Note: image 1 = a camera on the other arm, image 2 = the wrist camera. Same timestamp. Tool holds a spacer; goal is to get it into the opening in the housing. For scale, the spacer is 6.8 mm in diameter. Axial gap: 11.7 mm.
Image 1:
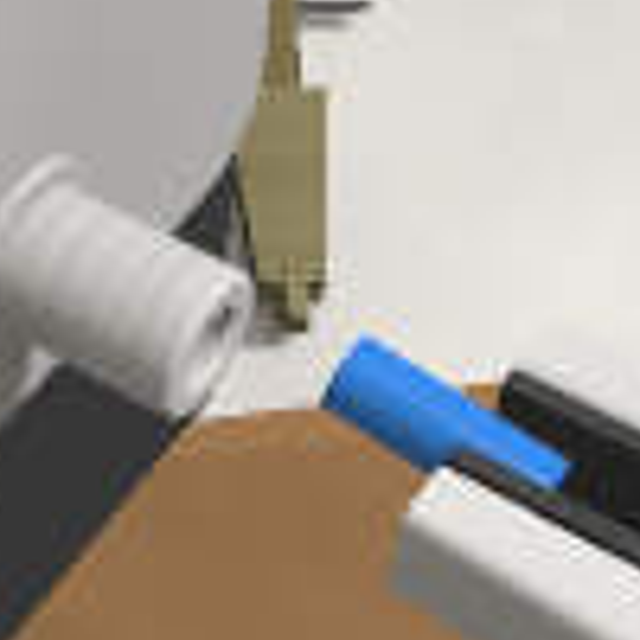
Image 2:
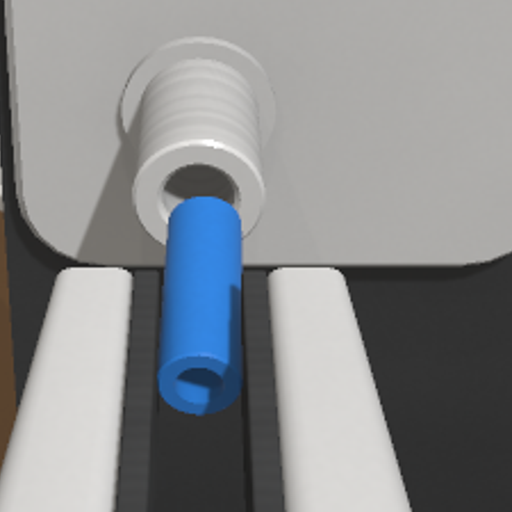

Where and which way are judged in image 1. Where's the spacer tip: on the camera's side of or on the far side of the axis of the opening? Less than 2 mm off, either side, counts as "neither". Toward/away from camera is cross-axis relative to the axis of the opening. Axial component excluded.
camera's side
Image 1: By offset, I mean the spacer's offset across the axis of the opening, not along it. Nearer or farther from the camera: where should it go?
farther
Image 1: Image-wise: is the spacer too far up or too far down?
Too far up
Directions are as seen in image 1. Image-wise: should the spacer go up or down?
Down
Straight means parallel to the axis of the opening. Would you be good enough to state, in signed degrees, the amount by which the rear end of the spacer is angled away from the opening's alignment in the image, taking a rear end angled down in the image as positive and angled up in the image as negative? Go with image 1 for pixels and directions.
+5°
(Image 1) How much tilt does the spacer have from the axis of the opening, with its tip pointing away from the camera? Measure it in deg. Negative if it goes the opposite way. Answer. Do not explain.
-4
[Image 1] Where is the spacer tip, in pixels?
(344, 370)
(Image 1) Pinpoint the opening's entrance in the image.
(212, 348)
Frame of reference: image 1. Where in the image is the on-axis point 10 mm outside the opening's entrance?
(315, 402)
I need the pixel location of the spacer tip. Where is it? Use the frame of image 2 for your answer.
(204, 225)
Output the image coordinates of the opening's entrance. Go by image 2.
(198, 200)
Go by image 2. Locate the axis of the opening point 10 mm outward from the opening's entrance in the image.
(198, 259)
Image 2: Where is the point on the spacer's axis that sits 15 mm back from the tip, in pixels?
(200, 348)
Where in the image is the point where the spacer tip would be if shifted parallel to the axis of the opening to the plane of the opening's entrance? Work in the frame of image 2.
(204, 158)
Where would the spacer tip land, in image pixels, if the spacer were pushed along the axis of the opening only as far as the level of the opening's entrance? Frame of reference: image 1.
(219, 306)
